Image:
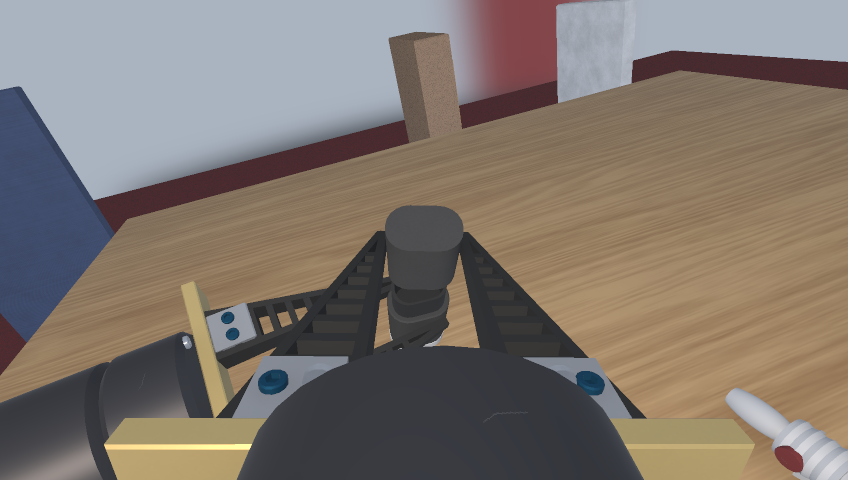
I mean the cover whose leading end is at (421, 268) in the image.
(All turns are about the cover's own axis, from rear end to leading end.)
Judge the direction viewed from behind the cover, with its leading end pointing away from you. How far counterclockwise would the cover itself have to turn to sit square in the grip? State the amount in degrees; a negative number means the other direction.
0
